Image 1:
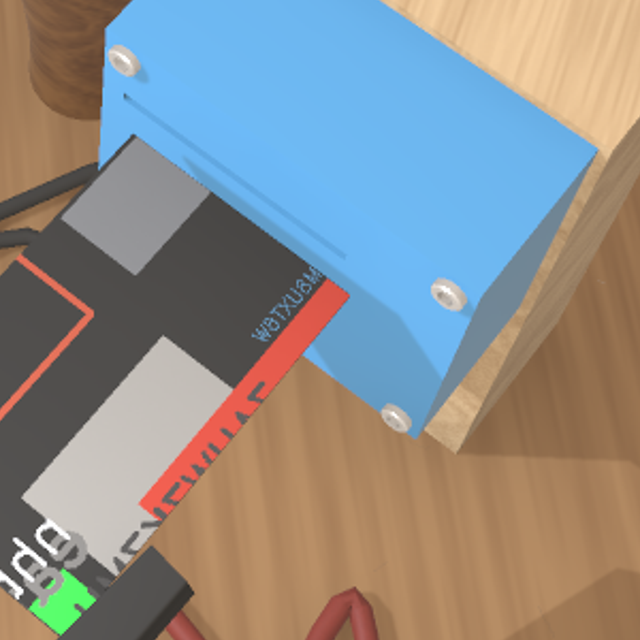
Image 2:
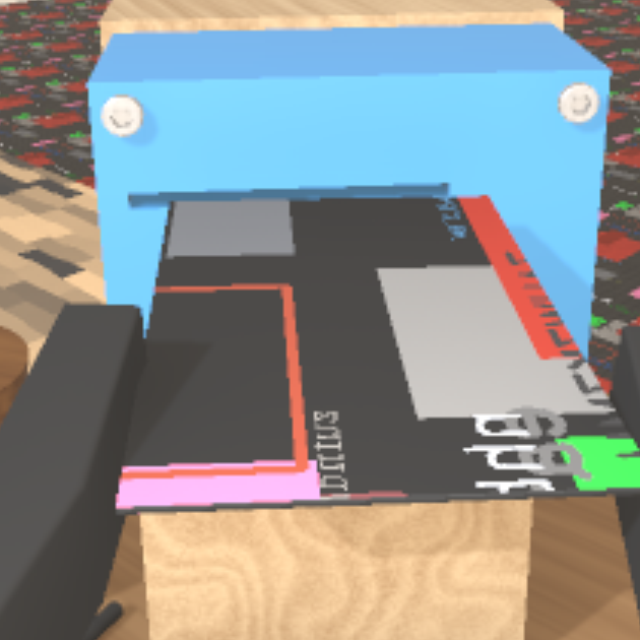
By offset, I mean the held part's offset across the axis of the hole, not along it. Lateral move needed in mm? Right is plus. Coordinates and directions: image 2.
-6.7 mm
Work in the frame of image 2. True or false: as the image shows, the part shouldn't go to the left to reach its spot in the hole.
False
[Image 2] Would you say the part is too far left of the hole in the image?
No
